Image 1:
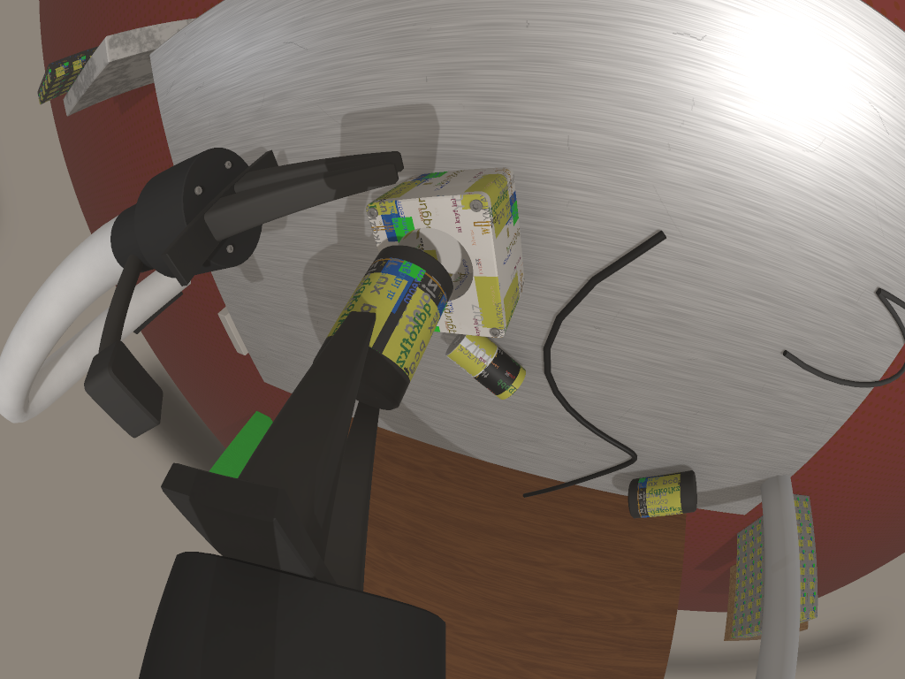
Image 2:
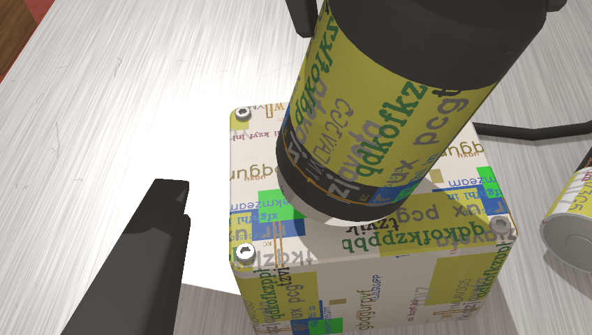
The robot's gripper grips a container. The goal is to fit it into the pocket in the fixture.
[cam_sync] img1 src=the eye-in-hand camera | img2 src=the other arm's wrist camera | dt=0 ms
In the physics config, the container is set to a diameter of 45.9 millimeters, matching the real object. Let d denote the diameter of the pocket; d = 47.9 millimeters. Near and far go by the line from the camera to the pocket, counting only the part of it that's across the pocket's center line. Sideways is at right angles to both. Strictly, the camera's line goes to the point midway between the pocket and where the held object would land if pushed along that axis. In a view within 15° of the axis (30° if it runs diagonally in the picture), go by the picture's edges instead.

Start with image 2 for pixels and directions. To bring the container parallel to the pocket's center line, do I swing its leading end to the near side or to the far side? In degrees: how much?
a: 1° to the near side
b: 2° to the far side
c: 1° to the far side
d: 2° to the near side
d
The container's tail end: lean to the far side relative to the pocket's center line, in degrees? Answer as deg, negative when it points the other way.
-2
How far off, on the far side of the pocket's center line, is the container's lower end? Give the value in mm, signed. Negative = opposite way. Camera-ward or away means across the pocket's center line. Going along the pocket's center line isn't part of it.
-6.0
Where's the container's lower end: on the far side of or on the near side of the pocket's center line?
near side
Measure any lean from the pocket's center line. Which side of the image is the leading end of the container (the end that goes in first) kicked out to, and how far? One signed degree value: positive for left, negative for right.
18°
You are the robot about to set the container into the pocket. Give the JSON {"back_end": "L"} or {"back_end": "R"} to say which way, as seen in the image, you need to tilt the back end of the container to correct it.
{"back_end": "L"}
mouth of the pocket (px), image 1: (433, 266)
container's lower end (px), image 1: (415, 272)
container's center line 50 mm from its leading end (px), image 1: (374, 348)
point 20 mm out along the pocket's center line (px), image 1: (417, 284)
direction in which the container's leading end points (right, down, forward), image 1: [0.36, -0.82, 0.44]
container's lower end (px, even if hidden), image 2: (343, 162)
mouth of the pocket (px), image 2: (345, 168)
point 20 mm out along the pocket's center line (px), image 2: (345, 128)
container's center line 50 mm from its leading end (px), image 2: (407, 45)
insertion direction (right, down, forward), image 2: [0.07, 0.63, 0.77]
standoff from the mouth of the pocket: 10.1 mm
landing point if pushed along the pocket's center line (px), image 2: (343, 181)
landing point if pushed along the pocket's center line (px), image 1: (423, 263)
